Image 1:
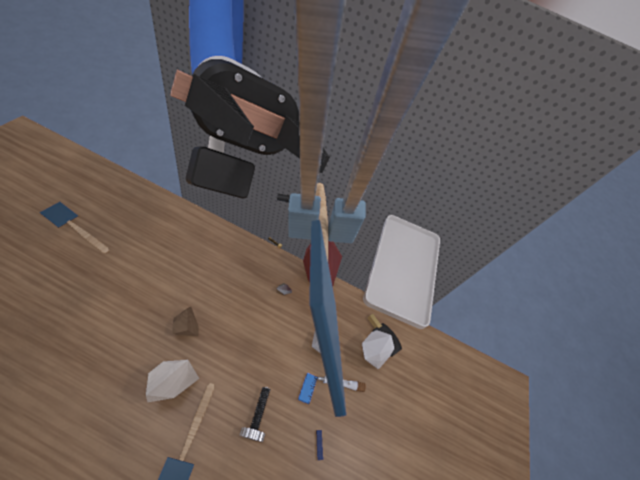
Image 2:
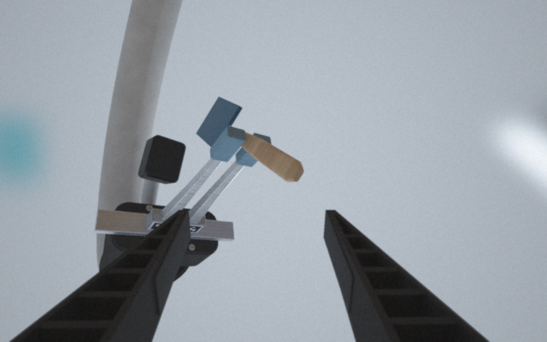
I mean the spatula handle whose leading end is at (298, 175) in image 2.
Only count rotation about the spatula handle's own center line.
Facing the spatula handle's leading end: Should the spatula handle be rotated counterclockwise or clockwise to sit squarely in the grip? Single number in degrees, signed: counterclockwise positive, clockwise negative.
16

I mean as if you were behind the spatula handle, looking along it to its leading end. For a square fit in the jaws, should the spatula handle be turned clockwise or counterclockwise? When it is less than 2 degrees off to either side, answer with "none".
clockwise

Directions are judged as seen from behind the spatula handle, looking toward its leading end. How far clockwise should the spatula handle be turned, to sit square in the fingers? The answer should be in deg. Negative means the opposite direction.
16

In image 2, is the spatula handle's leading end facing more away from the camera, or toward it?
toward
